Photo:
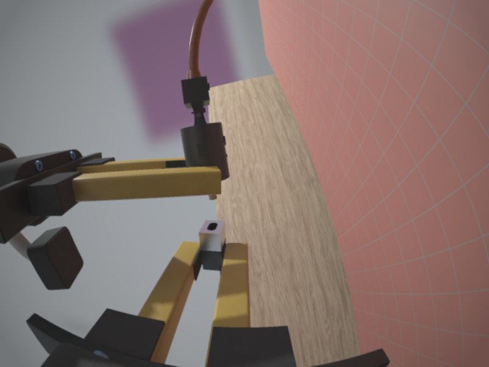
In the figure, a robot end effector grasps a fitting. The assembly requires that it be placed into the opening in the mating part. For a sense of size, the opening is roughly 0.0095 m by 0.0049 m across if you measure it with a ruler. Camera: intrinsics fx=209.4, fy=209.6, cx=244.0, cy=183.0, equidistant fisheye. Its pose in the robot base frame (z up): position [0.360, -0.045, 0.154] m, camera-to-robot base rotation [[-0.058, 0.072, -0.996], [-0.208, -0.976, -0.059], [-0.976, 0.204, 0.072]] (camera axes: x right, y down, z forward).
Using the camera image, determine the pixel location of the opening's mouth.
[212, 226]
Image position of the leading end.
[213, 197]
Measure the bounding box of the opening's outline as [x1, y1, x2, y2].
[206, 222, 217, 230]
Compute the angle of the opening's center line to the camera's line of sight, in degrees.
64.0
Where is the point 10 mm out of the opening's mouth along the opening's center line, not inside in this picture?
[211, 208]
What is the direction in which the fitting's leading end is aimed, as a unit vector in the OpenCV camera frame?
[0.14, 0.96, 0.24]
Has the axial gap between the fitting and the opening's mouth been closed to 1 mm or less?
No
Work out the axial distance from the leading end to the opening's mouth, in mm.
16
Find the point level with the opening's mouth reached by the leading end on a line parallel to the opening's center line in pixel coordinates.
[214, 227]
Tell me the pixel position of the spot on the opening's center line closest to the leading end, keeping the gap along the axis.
[210, 197]
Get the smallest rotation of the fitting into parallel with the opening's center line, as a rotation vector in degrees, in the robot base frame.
[-8, 1, 0]
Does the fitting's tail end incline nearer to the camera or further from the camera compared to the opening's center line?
Further
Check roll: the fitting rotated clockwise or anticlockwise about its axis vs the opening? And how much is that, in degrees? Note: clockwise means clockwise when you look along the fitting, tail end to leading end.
Hard to tell from this view: probably between 6.0° anticlockwise and 33.0° anticlockwise. I'd look again from closer, or from another side.
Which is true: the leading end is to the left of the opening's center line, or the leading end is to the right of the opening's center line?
Right
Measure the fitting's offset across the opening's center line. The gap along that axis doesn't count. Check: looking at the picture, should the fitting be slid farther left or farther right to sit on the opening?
Farther left
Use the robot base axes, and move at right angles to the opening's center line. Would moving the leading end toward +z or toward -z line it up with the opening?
+z
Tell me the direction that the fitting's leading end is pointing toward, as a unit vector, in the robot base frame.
[-0.18, -0.98, 0.08]
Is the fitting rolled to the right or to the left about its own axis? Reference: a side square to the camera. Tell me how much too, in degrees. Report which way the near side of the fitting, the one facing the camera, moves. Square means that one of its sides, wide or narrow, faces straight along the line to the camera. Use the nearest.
Unclear from this view: probably between 25.0° left and 2.0° right. A closer look or another angle would help.
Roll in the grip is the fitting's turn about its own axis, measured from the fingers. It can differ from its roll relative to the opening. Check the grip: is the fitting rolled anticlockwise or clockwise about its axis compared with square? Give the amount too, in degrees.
Can't tell exactly from this view: probably between 10.0° clockwise and 17.0° anticlockwise. I'd look again from closer, or from another side.
